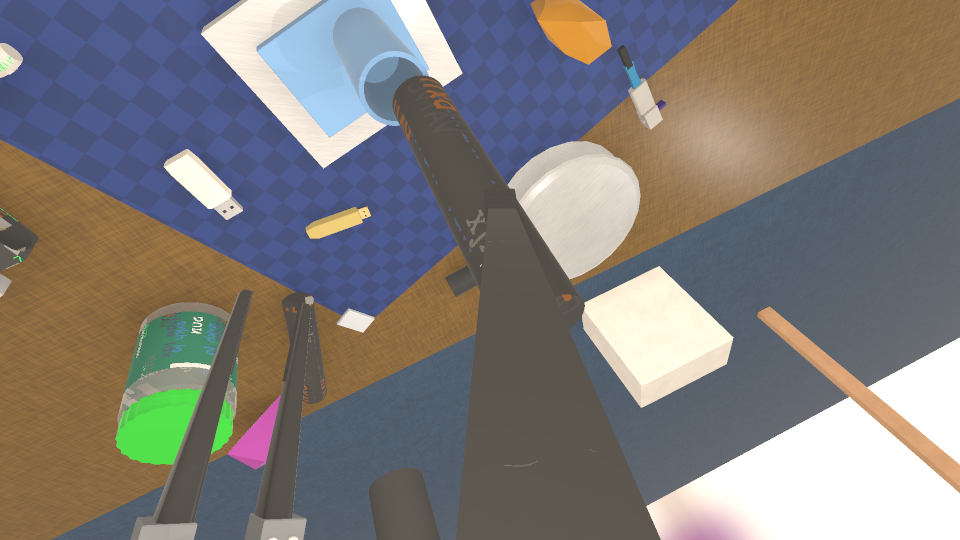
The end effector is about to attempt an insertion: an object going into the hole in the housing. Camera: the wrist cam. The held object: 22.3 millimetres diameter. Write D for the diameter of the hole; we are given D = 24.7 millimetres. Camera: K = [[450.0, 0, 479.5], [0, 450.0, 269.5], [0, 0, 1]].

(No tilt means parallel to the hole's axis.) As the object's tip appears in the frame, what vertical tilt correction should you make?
Tip tilted down
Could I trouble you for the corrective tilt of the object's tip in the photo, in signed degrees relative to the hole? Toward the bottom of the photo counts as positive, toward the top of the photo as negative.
+9°
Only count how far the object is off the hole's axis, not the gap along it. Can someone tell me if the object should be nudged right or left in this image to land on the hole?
It should be nudged left.
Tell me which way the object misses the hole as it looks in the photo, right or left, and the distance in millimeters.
Right, 9 millimeters
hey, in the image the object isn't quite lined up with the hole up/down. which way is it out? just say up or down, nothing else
down
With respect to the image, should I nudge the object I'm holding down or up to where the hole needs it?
up
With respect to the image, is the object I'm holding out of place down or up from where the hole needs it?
down
